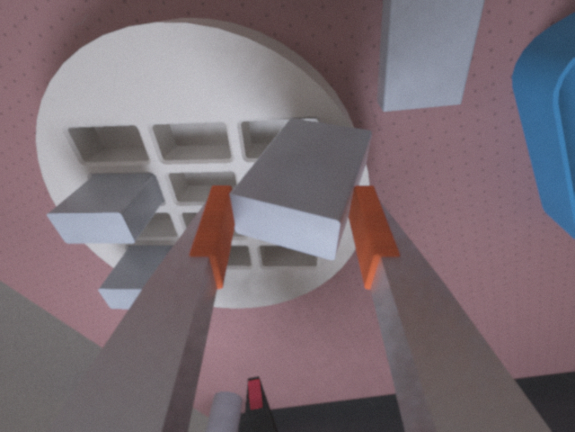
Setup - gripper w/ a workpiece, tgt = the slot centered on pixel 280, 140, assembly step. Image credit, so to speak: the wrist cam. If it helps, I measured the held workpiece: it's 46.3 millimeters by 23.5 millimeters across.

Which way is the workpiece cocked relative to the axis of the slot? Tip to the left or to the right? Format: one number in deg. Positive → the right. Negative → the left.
+18

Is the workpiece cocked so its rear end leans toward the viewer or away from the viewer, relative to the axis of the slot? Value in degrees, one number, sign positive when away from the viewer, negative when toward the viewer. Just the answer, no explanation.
+8

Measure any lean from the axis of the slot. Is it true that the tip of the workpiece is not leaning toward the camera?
No

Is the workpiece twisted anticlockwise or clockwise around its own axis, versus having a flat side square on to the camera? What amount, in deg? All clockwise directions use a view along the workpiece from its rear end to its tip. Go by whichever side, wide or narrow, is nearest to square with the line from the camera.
Anticlockwise, 21°

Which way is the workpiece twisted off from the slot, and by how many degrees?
Clockwise, 4°

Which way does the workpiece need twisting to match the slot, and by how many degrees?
Counterclockwise, 4°

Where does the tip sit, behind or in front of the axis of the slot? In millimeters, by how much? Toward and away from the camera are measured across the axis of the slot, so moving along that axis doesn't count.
In front, 6 mm

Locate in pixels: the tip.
(327, 143)

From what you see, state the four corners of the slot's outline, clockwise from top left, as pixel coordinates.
(239, 122), (318, 119), (318, 158), (245, 159)

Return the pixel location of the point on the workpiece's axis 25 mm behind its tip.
(314, 167)

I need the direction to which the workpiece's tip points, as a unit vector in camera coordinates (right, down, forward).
[0.36, -0.66, 0.66]

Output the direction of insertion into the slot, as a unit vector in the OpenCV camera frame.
[0.06, -0.60, 0.80]

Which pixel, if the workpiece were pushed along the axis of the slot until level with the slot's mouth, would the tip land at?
(326, 133)

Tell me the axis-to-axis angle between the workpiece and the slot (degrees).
19°
